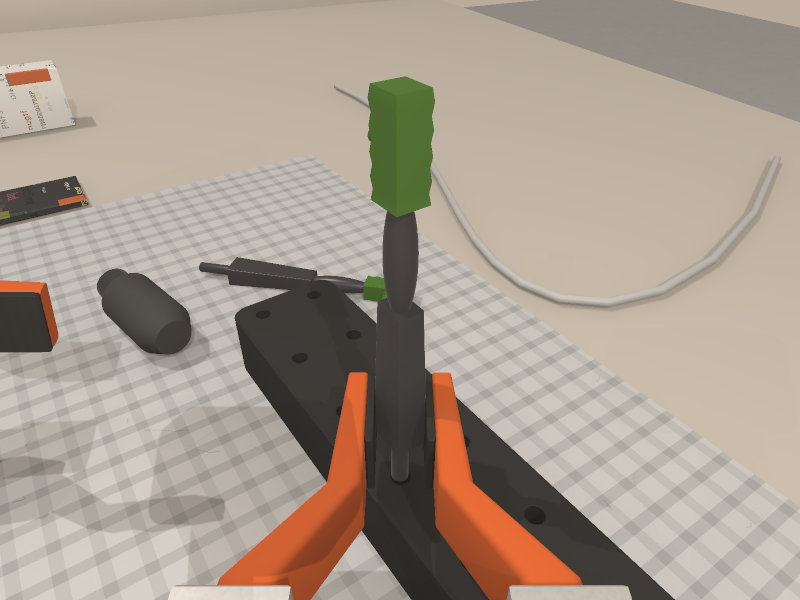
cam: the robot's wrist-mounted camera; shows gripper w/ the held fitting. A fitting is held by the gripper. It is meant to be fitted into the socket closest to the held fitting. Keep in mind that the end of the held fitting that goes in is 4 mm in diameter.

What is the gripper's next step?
It's lined up and straight, so slide it straight in.
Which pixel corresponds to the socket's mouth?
(400,476)
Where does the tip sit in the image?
(399,474)
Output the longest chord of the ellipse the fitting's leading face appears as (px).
17 px
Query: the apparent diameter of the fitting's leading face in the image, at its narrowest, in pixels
14 px
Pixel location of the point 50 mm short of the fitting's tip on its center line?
(400,300)
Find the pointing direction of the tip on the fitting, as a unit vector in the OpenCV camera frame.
[0.00, 0.81, 0.59]
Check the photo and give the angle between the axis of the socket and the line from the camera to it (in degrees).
37°
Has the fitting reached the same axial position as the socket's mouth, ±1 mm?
yes
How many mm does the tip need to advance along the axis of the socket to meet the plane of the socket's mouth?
0.4 mm
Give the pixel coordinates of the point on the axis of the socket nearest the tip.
(400,475)
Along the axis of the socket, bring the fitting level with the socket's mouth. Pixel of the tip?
(399,475)
